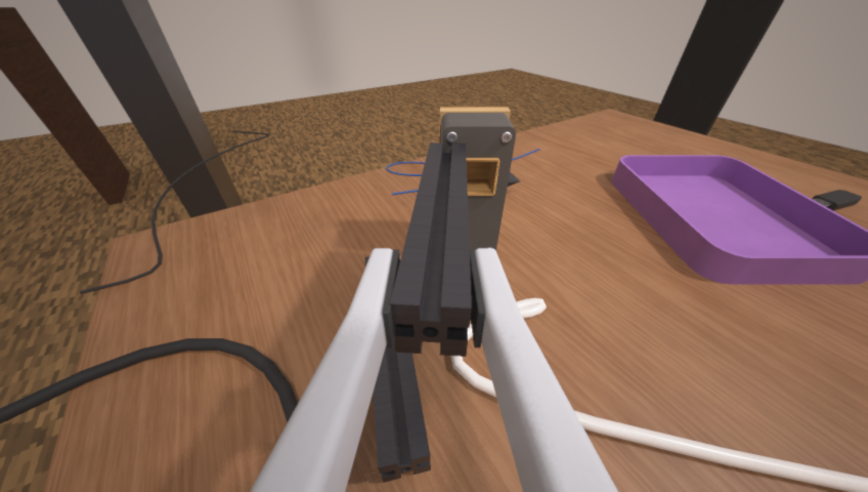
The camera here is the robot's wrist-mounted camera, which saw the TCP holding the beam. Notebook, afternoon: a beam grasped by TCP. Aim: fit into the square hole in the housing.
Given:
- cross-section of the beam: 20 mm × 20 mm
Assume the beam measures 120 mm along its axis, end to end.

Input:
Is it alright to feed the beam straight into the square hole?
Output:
No. Swing the beam's back end 3 deg right and 4 deg to the far side, pivoting on its tip. Shift the beam 15.6 mm right and 15.6 mm to the far side. Then push it straight in.

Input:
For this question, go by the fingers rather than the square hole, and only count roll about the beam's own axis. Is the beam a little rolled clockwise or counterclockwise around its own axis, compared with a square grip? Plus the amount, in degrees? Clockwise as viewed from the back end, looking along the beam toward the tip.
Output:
0 deg
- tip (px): (447, 160)
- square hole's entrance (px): (477, 178)
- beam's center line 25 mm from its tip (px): (445, 178)
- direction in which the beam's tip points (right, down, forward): [0.07, -0.60, 0.80]
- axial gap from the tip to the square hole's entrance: 1.4 mm
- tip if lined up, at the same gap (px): (477, 179)
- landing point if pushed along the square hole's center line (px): (447, 159)
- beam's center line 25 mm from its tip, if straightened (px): (448, 181)
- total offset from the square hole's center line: 22.1 mm
